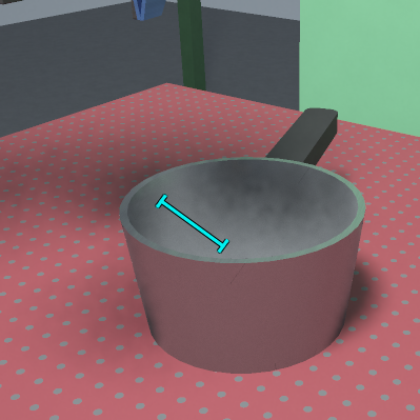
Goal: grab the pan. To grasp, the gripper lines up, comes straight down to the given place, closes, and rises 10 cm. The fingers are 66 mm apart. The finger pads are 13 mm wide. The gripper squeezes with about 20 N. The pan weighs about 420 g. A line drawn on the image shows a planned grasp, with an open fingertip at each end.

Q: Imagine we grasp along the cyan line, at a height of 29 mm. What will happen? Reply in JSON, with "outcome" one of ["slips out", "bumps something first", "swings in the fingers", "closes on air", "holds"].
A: {"outcome": "holds"}
